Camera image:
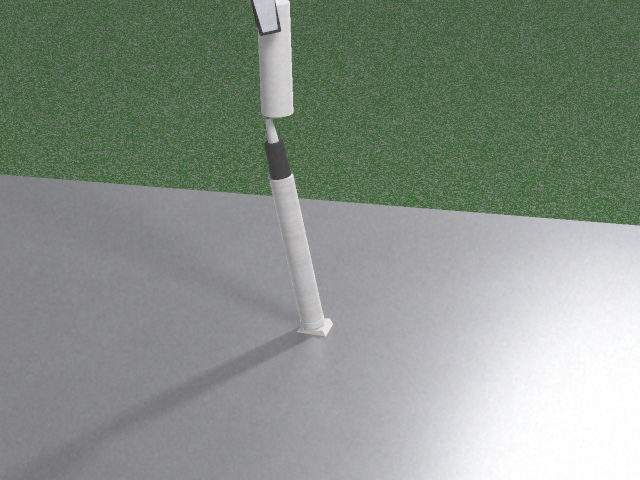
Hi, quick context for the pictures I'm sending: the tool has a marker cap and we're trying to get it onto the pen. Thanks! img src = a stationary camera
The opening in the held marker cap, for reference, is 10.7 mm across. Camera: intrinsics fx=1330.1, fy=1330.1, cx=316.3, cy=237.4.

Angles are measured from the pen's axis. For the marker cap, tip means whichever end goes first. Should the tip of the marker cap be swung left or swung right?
It should be swung right.
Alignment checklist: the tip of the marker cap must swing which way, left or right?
right
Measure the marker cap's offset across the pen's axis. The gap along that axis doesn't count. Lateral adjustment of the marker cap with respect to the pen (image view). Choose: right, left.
Left
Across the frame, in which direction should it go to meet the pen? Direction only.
left
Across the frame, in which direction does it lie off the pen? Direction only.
right
